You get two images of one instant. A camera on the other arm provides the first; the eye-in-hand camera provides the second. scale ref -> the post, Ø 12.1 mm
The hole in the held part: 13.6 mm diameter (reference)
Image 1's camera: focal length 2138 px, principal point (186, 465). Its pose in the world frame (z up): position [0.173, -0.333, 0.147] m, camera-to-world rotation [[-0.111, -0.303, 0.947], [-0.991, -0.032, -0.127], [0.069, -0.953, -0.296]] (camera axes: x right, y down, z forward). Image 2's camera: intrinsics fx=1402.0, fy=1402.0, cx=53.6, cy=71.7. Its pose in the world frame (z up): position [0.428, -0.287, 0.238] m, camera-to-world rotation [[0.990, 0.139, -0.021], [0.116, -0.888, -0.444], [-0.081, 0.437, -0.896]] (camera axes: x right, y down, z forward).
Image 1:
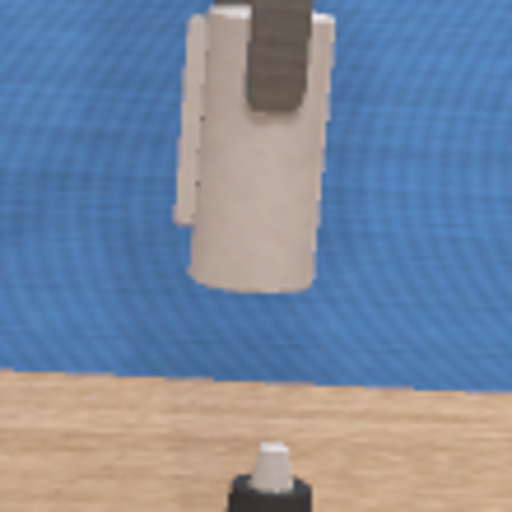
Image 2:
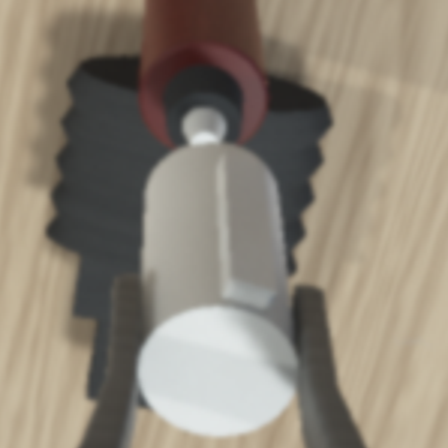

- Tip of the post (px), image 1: (274, 447)
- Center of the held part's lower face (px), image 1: (250, 280)
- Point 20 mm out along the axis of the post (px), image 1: (286, 303)
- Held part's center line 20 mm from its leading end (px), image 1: (262, 128)
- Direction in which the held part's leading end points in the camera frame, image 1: [-0.07, 0.95, 0.30]
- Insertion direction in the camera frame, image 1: [-0.07, 0.95, 0.30]
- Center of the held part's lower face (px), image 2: (211, 198)
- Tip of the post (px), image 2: (204, 144)
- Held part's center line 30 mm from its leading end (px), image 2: (216, 346)
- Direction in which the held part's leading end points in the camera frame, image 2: [0.08, -0.44, 0.90]
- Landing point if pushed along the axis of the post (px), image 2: (208, 112)
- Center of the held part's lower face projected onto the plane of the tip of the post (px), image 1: (237, 447)
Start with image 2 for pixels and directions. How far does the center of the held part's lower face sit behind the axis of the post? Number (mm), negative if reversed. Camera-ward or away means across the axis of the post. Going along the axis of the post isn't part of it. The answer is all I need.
-5
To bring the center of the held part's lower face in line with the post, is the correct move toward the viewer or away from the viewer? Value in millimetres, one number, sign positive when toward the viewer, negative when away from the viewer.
-5
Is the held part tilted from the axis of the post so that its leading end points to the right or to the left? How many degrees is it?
0.0°
